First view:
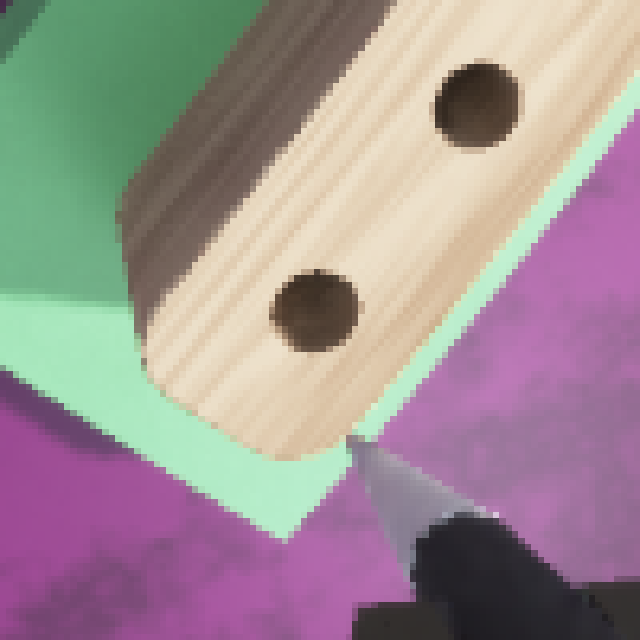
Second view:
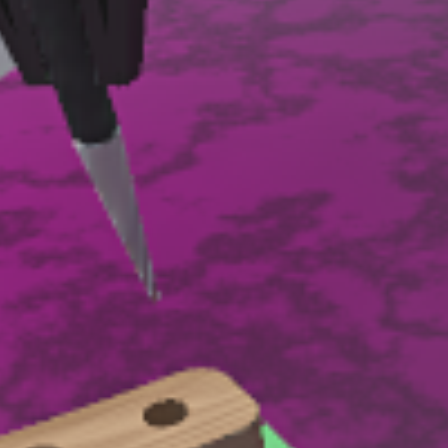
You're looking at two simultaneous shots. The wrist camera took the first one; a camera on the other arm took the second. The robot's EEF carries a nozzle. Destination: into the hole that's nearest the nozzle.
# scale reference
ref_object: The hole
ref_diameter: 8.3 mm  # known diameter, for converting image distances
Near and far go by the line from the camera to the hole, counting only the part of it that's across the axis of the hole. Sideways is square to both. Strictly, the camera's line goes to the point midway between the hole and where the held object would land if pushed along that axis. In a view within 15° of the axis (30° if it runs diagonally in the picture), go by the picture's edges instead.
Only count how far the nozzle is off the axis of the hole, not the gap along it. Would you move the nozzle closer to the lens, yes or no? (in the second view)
Yes
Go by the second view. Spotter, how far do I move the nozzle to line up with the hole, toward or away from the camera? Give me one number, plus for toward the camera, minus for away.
+2 mm
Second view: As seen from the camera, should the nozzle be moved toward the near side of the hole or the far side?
near
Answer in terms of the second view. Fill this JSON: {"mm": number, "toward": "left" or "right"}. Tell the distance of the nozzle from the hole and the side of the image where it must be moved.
{"mm": 1, "toward": "left"}
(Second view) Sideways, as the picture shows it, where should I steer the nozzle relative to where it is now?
Further left
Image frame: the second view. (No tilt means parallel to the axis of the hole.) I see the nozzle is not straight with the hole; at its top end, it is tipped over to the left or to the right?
It is tipped to the left.
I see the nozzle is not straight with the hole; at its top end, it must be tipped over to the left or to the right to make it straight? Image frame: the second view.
It must be tipped to the right.
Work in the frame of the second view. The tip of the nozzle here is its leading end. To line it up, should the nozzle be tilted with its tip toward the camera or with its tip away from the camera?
Tilt it 9.5° with its tip toward the camera.
